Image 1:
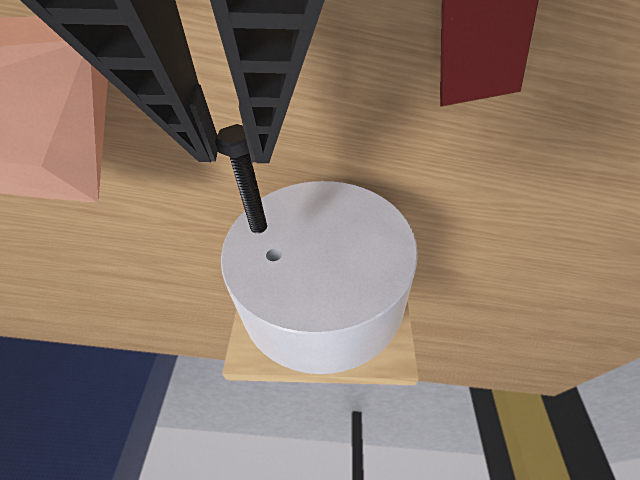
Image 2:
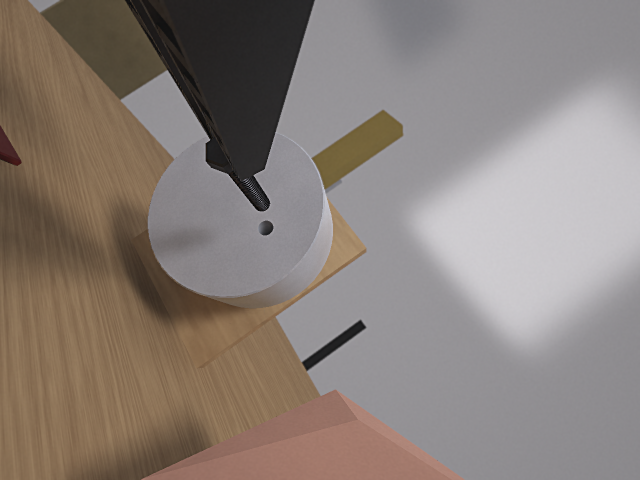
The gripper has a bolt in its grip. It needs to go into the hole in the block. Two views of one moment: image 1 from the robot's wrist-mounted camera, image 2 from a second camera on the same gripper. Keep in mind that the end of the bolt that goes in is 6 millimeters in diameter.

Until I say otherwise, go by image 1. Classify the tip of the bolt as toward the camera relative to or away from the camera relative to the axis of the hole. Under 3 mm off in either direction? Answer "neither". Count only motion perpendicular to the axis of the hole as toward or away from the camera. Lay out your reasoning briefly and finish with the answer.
Image 1: leading end at (259, 227), hole at (274, 254)
Image 2: leading end at (262, 204), hole at (265, 227)
Let g be the gap along the axis, d the offset away from image 1's camera, and s the offset to the right in image 1
s ≈ -2.9 mm
In image 1 it looks 10.3 mm out along the axis: 0.64 g + 0.77 d + 0.01 s = 10.3
In image 2 it looks 4.5 mm across the axis (right is positive): -0.97 d - 0.23 s = 4.5
Solving: g = 20.9 mm, d = -4.0 mm
Answer: toward
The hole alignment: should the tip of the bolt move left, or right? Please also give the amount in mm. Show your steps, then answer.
Leading end at (259, 227), hole at (274, 254)
Gap along the axis ≈ 20.9 mm
Pushed straight in, it lands at (268, 264)
Its miss has a component of 7.5 px left
Scale that way ≈ 2.57 px/mm
Offset = 7.5 / 2.57 = 2.9 mm
Answer: right, 2.9 mm
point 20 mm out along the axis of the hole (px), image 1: (265, 219)
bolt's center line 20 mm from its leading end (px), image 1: (247, 182)
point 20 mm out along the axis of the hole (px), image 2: (250, 209)
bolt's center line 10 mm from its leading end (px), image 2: (253, 192)
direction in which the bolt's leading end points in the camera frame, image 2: [0.13, 0.30, 0.95]
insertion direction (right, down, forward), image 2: [0.13, 0.30, 0.95]
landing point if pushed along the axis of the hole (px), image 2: (276, 224)
